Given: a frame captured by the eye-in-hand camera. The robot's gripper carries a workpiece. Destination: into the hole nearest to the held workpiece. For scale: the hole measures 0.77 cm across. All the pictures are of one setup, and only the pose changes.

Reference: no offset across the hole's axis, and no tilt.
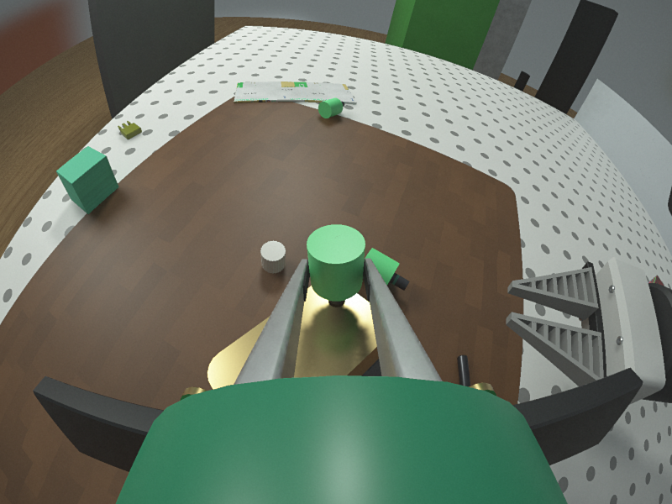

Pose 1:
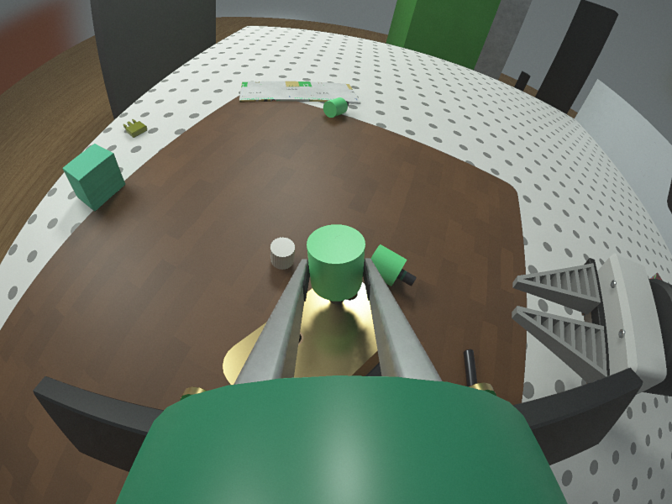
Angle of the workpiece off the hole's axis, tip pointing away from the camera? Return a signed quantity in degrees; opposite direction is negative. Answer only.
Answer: 0

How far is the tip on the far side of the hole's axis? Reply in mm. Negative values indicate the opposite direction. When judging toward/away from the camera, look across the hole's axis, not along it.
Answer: -4.1

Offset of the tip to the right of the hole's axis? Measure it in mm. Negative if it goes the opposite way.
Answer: -5.5

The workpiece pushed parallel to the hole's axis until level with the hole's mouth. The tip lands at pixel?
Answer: (336, 300)

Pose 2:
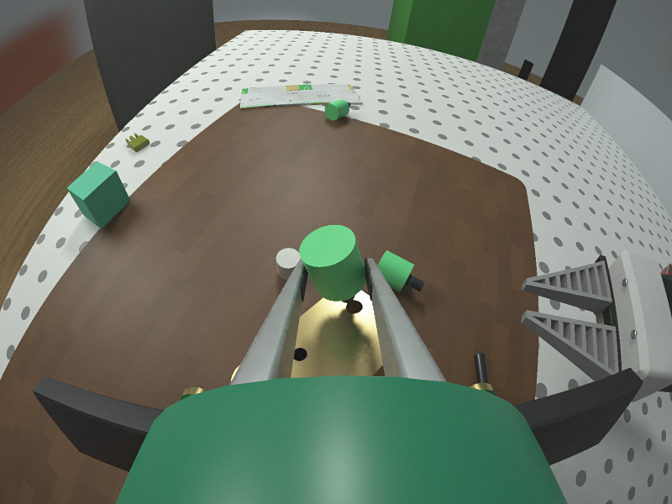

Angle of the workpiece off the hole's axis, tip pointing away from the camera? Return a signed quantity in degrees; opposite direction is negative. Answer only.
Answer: 1

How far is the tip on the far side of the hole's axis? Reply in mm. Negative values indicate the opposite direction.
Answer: 1.7

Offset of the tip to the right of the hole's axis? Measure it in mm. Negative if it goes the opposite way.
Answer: -2.8

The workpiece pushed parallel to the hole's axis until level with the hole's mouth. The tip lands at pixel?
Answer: (347, 304)

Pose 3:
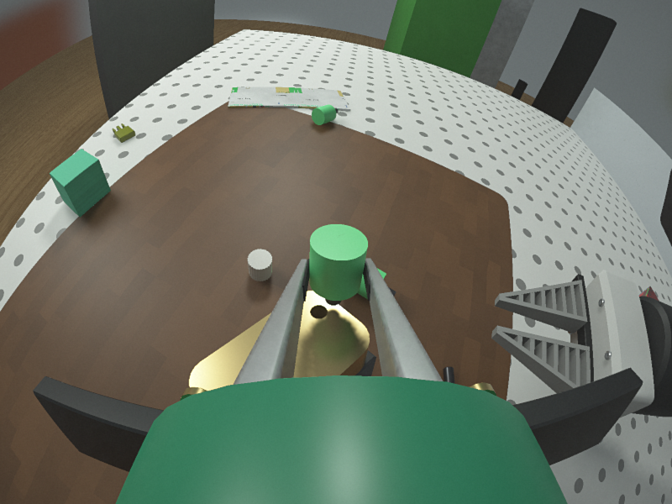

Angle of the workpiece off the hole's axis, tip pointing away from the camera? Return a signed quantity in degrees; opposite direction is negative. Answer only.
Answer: -2

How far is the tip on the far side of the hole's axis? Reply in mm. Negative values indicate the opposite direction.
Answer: 2.8

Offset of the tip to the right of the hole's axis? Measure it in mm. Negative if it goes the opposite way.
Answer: 6.4

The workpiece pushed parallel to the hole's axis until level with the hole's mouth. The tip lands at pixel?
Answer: (333, 306)

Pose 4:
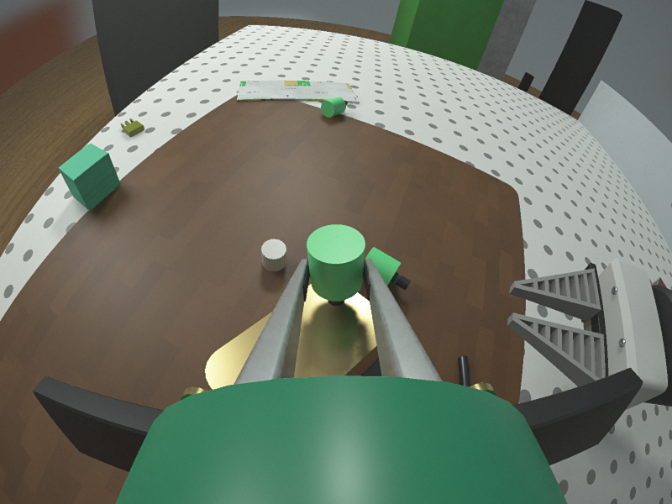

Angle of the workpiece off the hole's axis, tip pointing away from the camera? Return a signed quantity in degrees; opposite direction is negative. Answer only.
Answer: 0

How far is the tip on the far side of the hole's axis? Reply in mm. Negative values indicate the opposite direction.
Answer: 0.2

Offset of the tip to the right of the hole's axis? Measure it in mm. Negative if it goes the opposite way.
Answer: 0.1

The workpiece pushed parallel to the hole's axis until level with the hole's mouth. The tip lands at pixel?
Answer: (336, 298)
